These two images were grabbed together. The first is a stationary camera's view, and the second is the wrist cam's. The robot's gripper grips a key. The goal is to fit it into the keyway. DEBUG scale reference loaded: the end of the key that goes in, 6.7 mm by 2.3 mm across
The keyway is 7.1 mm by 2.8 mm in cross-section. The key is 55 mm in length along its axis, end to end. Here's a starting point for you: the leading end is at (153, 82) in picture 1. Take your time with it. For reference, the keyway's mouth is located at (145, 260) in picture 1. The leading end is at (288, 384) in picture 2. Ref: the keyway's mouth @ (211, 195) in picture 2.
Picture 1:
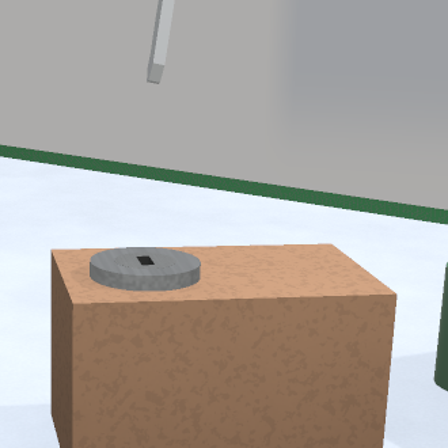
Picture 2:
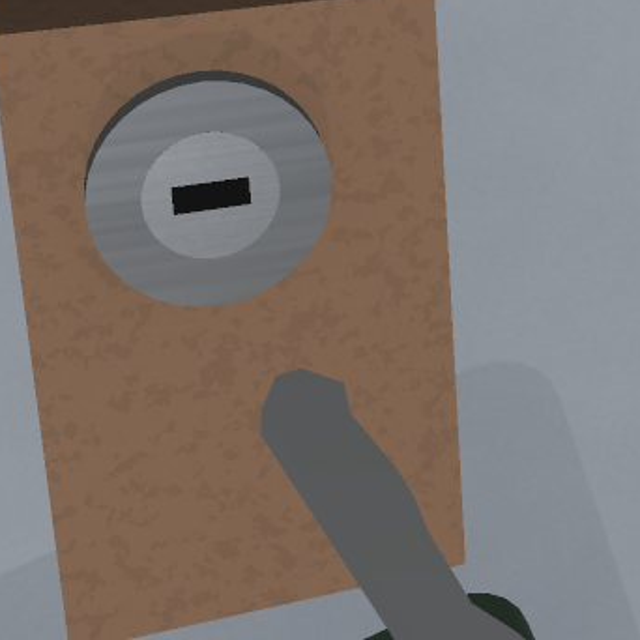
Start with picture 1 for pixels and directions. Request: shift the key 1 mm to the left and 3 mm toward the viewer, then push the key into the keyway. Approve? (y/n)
No. Tilt the key's back end 7° to the left and 17° toward the viewer, pivoting on its leading end. Then make that move, and push it straight in.
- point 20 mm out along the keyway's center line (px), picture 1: (147, 163)
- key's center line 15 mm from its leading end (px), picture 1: (165, 6)
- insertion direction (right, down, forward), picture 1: [-0.03, 0.95, 0.31]
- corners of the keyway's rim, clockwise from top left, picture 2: (170, 187), (248, 176), (251, 203), (173, 215)
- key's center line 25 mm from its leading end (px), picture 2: (450, 615)
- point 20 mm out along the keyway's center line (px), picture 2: (231, 285)
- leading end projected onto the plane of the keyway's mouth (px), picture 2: (240, 203)
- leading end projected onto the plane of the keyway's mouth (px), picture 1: (149, 257)
